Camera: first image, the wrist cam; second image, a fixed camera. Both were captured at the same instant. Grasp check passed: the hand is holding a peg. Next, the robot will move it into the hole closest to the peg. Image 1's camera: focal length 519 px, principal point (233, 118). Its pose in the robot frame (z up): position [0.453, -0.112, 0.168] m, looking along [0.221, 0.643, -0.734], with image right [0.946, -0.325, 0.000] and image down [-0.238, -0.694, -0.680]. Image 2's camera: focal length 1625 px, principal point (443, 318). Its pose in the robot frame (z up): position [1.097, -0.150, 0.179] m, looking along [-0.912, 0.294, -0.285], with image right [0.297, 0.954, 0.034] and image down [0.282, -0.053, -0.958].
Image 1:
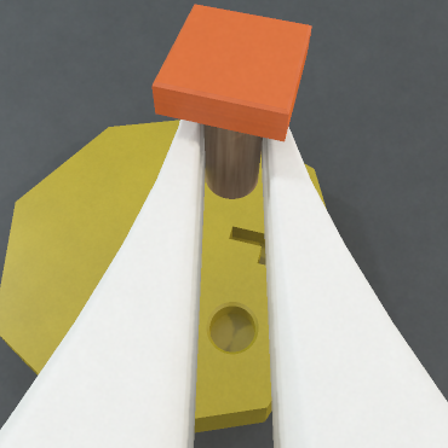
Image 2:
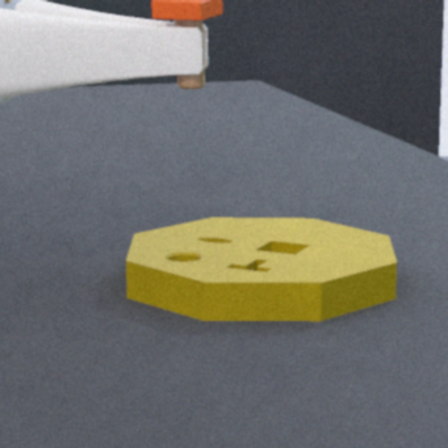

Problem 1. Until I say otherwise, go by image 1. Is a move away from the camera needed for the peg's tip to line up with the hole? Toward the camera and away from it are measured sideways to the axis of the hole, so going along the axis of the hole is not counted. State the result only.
No
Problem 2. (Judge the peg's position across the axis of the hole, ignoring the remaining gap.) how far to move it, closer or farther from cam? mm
closer, 3.6 mm
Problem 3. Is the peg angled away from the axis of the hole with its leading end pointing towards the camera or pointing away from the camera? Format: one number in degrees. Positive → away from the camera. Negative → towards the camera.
+2
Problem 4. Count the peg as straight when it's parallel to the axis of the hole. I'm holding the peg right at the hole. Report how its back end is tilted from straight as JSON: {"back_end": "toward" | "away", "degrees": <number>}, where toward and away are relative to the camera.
{"back_end": "toward", "degrees": 2}
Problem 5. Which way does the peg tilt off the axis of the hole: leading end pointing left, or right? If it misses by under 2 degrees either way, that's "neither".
neither
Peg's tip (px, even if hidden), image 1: (231, 179)
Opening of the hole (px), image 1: (232, 327)
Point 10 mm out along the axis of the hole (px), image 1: (232, 313)
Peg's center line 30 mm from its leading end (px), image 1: (236, 71)
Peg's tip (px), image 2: (191, 87)
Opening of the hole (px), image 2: (183, 256)
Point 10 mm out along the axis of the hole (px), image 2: (183, 232)
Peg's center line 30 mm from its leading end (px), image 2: (187, 8)
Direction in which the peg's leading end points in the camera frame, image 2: [0.00, 0.95, 0.31]
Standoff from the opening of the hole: 67.7 mm
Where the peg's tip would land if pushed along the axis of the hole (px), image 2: (193, 257)
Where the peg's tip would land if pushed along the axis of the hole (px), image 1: (232, 314)
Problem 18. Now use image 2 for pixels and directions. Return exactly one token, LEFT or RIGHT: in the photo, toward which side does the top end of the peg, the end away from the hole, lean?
LEFT
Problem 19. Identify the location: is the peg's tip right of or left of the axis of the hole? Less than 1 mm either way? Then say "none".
Right
